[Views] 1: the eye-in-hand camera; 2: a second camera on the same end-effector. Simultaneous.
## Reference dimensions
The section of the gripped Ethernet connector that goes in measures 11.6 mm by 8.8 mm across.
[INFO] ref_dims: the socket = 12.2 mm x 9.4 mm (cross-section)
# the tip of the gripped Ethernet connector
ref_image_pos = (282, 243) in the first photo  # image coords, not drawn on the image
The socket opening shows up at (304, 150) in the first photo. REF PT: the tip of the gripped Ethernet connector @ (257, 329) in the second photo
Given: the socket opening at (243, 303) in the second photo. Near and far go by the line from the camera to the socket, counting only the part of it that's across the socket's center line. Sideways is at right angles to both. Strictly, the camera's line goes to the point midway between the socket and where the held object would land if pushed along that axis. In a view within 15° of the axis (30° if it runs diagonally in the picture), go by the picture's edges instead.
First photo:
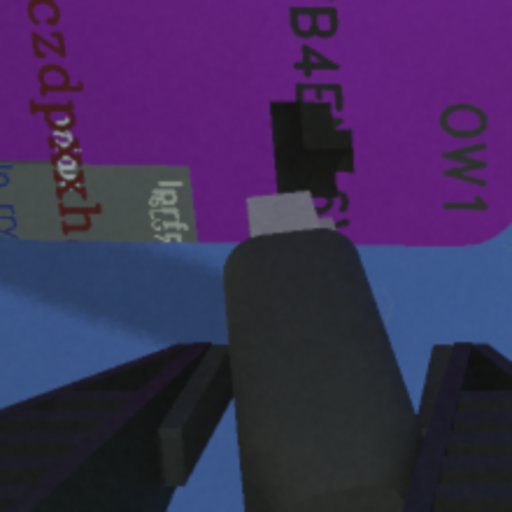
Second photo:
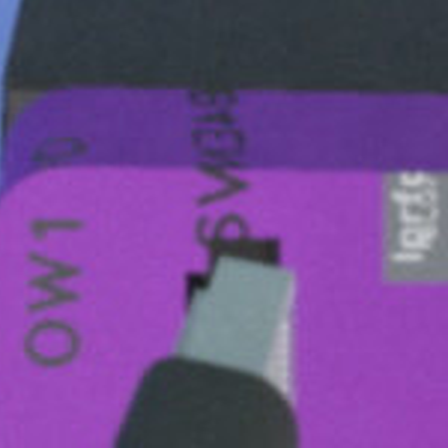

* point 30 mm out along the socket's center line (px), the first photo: (238, 272)
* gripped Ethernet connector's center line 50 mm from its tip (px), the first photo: (338, 504)
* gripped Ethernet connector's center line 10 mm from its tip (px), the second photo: (232, 412)
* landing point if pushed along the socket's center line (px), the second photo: (244, 244)
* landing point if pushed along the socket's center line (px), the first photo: (307, 192)

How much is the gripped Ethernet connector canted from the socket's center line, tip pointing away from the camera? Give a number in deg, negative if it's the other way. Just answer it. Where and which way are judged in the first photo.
12

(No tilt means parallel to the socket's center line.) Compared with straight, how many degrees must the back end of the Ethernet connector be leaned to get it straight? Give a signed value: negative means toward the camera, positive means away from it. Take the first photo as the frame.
+12°

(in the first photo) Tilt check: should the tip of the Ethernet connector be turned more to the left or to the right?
right

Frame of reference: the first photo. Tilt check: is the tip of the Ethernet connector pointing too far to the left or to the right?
left

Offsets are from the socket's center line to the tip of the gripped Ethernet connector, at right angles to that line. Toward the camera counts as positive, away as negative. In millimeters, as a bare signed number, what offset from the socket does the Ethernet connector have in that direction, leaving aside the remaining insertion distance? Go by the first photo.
-4.8

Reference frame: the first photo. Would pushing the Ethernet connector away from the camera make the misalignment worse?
Yes

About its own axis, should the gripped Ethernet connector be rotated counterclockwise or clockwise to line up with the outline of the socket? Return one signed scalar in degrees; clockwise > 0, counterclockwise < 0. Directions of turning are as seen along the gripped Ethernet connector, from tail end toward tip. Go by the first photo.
0
